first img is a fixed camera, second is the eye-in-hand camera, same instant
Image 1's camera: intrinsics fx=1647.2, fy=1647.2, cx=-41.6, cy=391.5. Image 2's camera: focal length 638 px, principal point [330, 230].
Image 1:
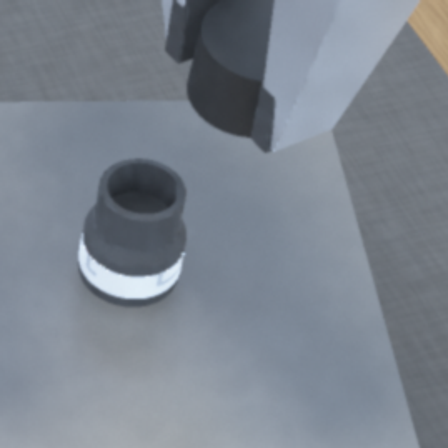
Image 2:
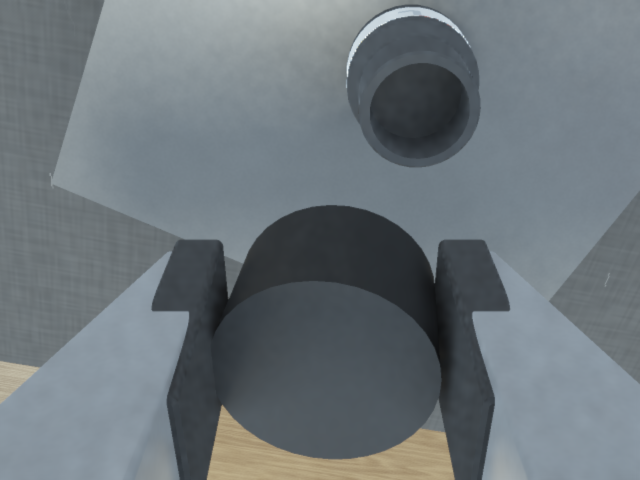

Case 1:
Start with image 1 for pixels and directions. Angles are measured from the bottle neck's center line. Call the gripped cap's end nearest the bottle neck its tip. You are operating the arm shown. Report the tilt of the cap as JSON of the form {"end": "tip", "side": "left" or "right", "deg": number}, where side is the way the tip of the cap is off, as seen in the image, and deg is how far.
{"end": "tip", "side": "left", "deg": 3}

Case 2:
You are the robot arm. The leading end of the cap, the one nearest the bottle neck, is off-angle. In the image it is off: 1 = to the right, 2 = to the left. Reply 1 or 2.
2

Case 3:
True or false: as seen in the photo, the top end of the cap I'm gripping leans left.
False

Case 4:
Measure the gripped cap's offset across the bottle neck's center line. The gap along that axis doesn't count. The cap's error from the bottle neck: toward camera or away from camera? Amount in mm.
Toward camera, 1.4 mm.

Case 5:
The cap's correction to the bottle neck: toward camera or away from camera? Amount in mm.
Away from camera, 1.4 mm.

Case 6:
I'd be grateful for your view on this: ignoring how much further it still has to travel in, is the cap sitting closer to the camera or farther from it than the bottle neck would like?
closer

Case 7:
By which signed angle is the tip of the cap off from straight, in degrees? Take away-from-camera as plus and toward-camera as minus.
+3°

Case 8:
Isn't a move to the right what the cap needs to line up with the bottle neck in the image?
No
